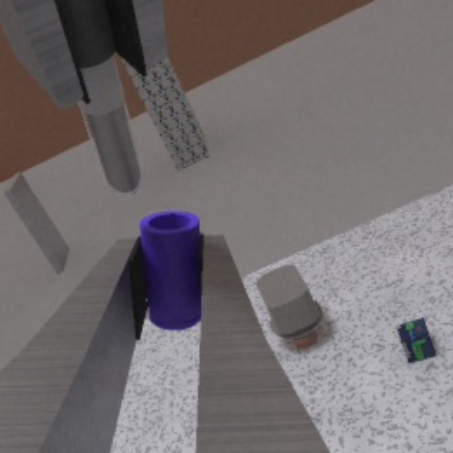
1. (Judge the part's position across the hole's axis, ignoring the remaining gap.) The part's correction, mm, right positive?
8.2 mm
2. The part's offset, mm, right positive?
-8.2 mm
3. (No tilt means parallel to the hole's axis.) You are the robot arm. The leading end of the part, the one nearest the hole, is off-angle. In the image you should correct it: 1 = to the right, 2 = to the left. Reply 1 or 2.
2
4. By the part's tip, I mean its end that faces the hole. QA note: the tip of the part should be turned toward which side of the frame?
Left
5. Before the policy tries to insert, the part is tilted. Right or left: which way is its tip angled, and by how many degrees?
Right, 7 degrees
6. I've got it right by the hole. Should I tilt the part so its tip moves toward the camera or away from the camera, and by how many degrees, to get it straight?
Tip toward the camera, 25°
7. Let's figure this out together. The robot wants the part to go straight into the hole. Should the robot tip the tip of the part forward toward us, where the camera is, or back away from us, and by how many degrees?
Forward toward us, 25 degrees.
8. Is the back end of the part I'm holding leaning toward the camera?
Yes.
